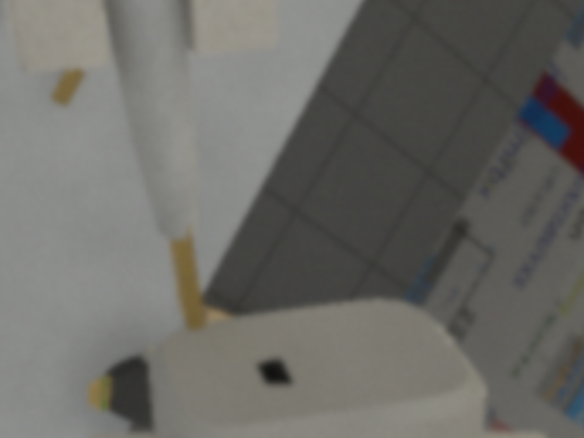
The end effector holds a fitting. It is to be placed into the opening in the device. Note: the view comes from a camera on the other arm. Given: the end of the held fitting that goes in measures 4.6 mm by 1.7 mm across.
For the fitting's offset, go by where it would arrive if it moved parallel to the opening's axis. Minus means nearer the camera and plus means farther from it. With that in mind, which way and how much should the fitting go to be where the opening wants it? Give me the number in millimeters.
-8.4 mm
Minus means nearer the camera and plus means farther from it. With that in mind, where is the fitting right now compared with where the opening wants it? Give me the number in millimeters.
+8.4 mm
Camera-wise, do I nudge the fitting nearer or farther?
nearer
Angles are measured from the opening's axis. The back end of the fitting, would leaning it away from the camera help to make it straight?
Yes
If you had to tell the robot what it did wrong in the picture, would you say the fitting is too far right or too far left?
I'd say it's too far left.
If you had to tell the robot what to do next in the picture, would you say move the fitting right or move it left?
I'd say move it right.
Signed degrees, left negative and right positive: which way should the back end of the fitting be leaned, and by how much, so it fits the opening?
+4°
